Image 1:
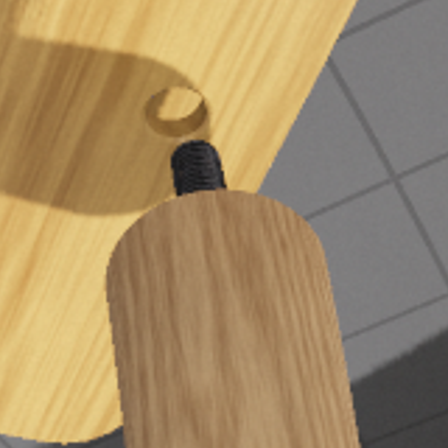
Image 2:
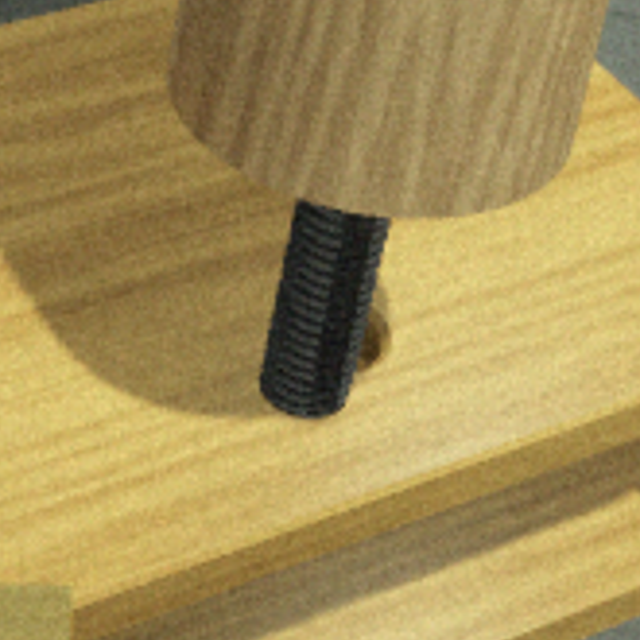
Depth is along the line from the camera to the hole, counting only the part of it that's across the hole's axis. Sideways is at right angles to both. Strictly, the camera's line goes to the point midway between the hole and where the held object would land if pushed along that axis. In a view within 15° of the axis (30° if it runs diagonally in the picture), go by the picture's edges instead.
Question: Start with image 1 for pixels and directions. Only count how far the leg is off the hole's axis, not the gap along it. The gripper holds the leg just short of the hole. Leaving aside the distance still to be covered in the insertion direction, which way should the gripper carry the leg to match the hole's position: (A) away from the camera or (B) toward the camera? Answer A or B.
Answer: B

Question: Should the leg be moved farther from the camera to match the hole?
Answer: No

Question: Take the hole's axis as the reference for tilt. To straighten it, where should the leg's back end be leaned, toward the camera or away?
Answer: It should be leaned away from the camera.

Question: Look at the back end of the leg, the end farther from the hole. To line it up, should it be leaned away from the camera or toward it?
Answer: Away

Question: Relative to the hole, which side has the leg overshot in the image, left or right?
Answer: Right

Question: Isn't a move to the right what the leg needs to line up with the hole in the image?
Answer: No
